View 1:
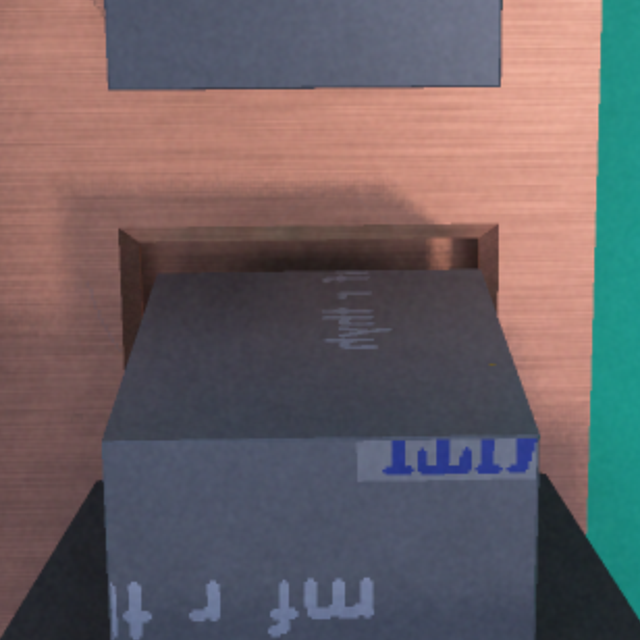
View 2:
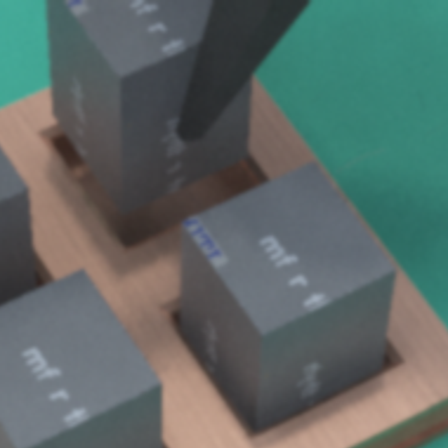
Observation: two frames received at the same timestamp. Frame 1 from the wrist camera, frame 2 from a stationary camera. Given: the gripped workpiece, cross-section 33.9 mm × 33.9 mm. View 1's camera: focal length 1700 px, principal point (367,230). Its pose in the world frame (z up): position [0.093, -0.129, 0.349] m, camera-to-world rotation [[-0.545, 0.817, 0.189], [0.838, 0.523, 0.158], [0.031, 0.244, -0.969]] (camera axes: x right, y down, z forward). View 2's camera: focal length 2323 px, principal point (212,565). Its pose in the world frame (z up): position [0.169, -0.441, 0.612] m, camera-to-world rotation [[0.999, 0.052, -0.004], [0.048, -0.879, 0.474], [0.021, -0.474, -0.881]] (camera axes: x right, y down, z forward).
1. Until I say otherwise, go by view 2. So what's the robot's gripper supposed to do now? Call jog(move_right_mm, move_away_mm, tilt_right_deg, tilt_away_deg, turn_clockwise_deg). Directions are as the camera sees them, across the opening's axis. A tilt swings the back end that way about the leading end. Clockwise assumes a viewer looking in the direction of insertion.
jog(1.1, -0.6, 0, 0, 0)
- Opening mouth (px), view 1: (311,405)
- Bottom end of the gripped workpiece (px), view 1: (321,422)
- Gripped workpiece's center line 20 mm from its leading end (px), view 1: (322,496)
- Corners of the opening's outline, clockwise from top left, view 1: (137,245), (480,241), (476,556), (149,562)
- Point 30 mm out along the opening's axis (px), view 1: (311,514)
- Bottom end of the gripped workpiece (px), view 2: (149,136)
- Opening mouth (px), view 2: (154,157)
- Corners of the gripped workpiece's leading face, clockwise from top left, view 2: (52,115), (175,60), (248,158), (122,215)
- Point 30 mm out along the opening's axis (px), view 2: (154,75)
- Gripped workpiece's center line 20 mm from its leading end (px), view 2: (149,81)
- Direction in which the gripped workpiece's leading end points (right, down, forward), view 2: [-0.02, 0.47, 0.88]
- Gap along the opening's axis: 0.7 cm
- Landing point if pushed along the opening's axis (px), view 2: (149,156)
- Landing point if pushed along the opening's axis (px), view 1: (321,399)
